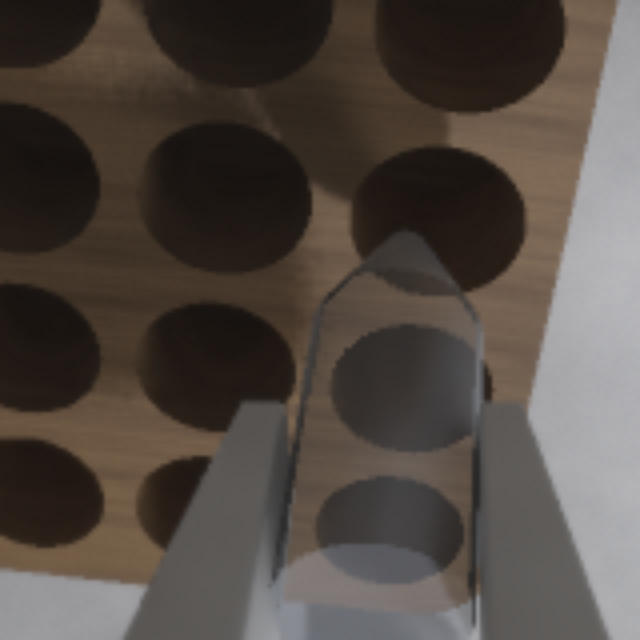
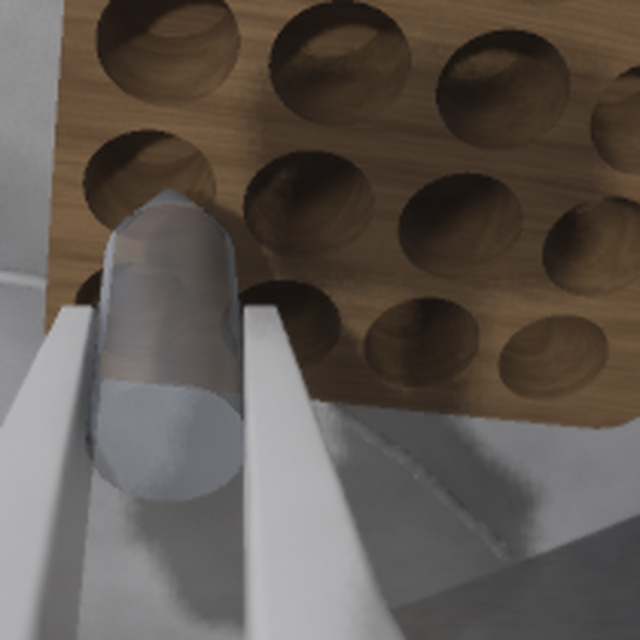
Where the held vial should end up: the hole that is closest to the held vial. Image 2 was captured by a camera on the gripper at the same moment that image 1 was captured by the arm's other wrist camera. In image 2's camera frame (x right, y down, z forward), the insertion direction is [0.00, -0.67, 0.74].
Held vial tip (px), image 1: (406, 246)
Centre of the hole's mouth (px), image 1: (437, 223)
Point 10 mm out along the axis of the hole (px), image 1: (437, 265)
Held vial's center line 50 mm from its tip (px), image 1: (379, 532)
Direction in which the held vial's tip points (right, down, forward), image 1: [0.03, -0.71, 0.71]
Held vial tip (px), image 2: (171, 202)
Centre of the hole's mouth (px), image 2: (149, 187)
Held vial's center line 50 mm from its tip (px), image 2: (167, 389)
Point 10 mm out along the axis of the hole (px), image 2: (146, 219)
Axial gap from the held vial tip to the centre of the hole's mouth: 5.2 mm
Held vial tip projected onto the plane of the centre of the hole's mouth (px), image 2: (172, 186)
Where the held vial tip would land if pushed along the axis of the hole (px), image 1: (407, 226)
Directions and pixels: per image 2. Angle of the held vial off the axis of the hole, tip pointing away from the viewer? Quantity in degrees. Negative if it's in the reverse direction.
4
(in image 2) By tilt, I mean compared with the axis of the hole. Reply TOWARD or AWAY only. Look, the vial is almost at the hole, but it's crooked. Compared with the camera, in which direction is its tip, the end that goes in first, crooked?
AWAY
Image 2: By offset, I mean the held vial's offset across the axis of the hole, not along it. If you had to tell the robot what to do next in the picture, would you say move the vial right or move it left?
I'd say move it left.
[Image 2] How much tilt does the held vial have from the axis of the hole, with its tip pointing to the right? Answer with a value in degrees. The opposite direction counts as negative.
-1
